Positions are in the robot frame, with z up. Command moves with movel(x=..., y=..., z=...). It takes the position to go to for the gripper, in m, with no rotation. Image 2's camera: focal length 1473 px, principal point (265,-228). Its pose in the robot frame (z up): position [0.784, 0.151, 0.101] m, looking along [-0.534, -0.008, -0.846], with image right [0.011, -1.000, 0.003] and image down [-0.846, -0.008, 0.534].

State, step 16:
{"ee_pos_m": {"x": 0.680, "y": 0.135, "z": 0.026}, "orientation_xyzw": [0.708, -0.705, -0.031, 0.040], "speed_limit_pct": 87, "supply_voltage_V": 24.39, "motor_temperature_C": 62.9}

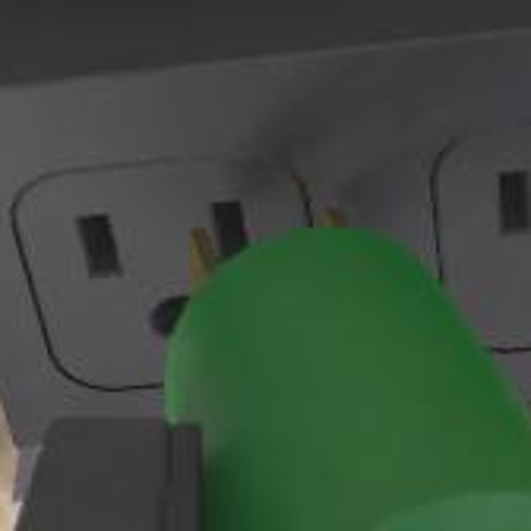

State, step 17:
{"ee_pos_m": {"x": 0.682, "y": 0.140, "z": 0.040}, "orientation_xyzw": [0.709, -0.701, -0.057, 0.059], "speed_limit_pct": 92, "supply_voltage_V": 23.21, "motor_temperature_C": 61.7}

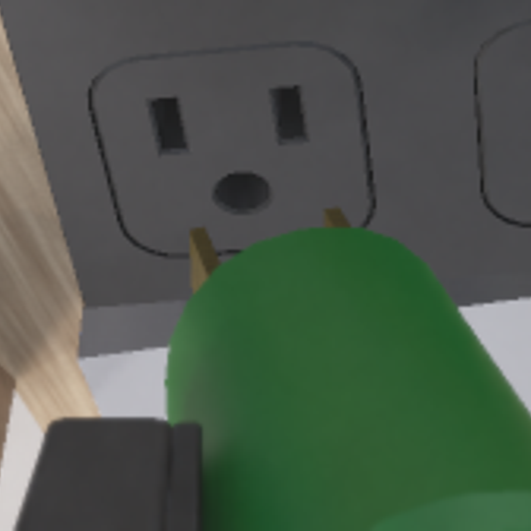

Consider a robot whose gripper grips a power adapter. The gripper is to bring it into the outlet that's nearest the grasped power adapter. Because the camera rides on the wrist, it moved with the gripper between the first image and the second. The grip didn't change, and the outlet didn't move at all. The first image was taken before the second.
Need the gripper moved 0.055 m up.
movel(x=0.682, y=0.140, z=0.095)
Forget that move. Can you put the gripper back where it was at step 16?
movel(x=0.680, y=0.135, z=0.026)
